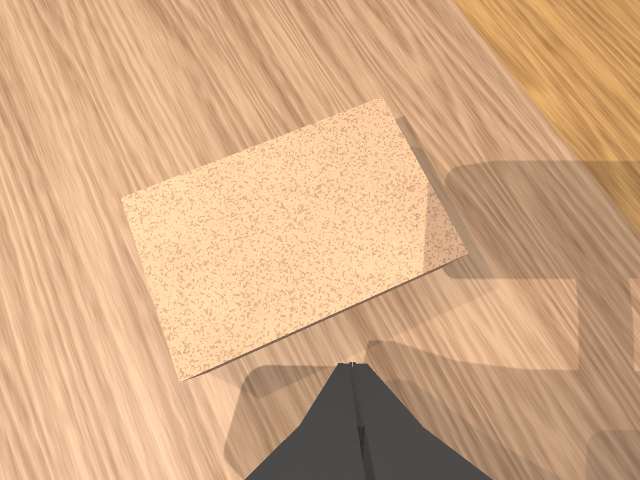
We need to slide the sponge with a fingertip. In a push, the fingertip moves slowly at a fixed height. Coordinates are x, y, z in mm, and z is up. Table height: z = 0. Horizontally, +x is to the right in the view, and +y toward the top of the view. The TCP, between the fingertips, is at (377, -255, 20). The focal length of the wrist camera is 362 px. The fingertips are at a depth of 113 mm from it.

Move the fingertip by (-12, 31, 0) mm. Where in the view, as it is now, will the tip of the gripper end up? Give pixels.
(312, 278)

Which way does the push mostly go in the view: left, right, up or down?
up

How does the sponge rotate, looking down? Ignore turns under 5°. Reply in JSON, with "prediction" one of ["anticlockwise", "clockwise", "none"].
{"prediction": "none"}
